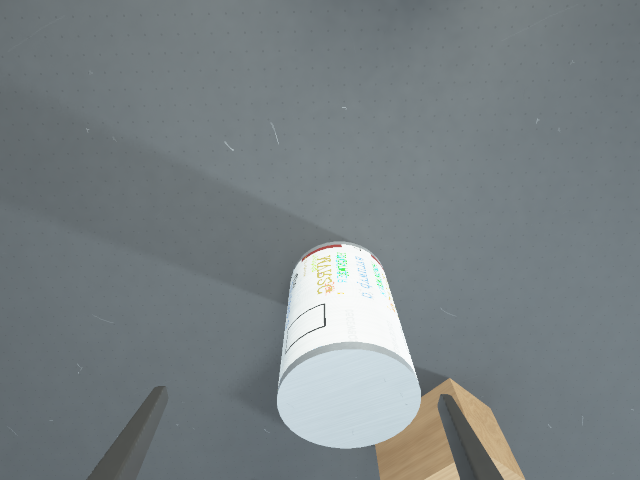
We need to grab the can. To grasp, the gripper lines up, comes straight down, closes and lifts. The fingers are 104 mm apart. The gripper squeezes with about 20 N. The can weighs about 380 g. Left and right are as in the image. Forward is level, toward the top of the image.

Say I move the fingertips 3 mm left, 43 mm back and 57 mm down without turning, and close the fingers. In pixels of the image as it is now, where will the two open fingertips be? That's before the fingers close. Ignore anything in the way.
(213, 361) and (392, 367)

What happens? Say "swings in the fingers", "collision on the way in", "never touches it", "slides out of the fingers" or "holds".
collision on the way in

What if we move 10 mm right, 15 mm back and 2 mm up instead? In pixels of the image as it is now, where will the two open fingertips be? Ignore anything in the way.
(197, 422) and (458, 428)

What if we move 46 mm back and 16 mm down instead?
(198, 431) and (414, 436)
